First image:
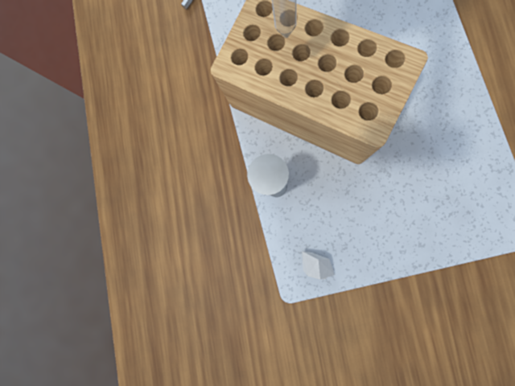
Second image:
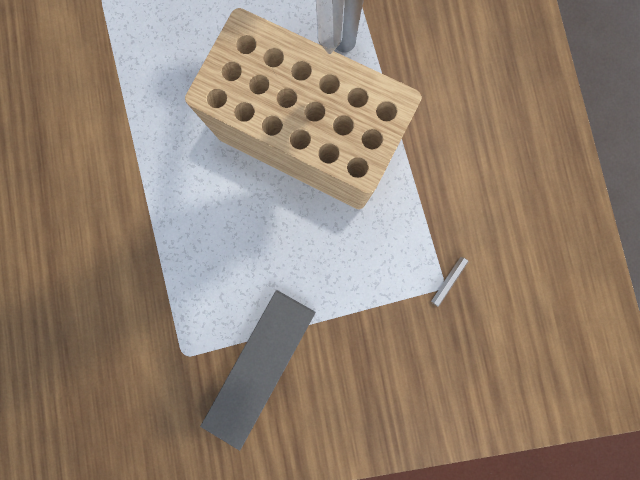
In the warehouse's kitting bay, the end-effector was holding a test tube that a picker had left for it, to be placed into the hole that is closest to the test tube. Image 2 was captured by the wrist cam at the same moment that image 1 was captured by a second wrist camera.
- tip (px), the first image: [286, 35]
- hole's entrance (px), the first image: [288, 77]
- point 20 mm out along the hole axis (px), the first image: [287, 63]
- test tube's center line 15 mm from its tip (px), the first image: [285, 18]
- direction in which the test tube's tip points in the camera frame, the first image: [0.14, 0.08, 0.99]
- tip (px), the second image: [329, 51]
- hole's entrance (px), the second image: [329, 83]
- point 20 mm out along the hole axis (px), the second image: [329, 65]
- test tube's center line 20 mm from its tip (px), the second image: [330, 24]
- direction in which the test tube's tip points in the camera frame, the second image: [0.03, 0.08, 1.00]
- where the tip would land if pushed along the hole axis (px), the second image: [329, 91]
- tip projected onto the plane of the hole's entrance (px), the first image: [288, 70]
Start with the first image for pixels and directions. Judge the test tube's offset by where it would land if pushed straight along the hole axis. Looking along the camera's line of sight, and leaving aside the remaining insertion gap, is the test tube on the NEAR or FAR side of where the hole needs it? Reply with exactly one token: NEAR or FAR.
FAR
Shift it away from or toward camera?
Toward
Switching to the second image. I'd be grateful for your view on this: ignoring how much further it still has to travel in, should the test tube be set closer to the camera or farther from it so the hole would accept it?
farther
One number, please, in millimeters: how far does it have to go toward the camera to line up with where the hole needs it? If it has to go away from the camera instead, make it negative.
-5.6 mm
